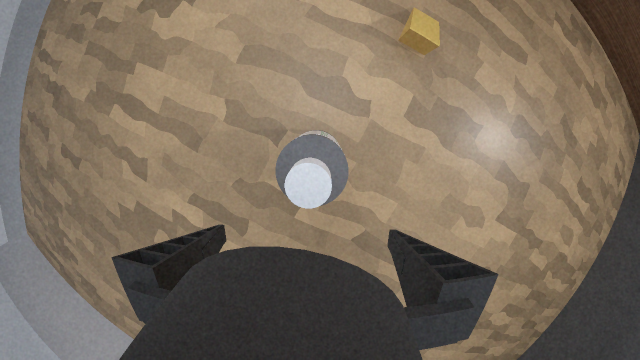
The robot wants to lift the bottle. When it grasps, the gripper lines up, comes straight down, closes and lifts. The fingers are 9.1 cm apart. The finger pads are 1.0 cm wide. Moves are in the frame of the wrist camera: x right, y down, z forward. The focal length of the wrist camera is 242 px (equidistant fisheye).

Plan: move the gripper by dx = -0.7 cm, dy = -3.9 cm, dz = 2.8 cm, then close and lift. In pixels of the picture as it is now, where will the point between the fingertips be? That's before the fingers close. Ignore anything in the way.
[296, 167]

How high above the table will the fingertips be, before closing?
11.4 cm

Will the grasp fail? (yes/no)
no
